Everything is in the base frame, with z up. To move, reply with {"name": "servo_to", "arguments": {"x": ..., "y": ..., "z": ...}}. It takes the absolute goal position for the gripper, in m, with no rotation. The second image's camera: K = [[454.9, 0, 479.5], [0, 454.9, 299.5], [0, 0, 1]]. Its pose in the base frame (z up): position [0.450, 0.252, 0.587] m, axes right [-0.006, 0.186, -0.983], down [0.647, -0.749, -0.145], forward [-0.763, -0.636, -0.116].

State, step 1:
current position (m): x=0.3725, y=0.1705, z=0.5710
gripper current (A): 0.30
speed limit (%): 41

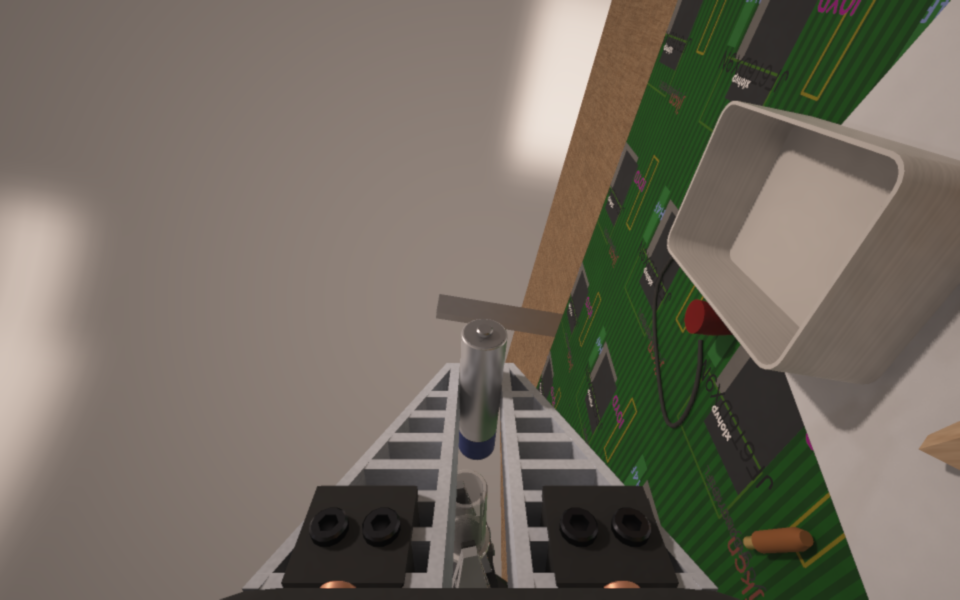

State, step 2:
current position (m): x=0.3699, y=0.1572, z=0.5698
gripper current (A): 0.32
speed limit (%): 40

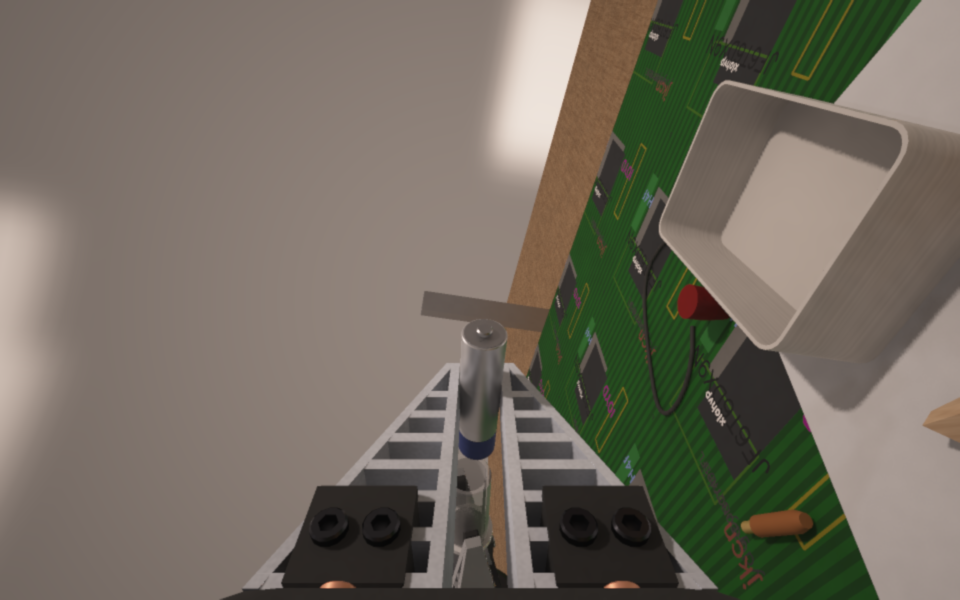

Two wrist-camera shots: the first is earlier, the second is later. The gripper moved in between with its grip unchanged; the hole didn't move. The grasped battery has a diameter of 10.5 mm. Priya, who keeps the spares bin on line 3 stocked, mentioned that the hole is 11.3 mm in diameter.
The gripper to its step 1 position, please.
{"name": "servo_to", "arguments": {"x": 0.3725, "y": 0.1705, "z": 0.5710}}
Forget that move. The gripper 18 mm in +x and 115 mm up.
{"name": "servo_to", "arguments": {"x": 0.3879, "y": 0.1572, "z": 0.6848}}
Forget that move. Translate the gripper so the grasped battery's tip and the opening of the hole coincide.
{"name": "servo_to", "arguments": {"x": 0.3726, "y": 0.1454, "z": 0.5702}}
